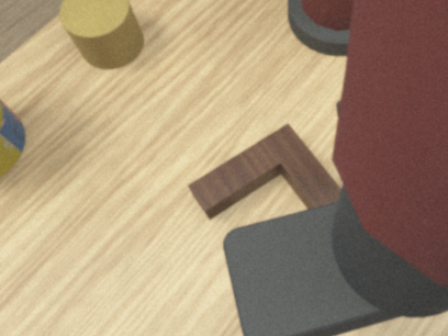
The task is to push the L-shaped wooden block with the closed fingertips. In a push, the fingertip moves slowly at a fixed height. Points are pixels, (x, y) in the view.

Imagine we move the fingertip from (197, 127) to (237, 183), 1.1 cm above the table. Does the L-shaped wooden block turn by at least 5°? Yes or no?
Yes
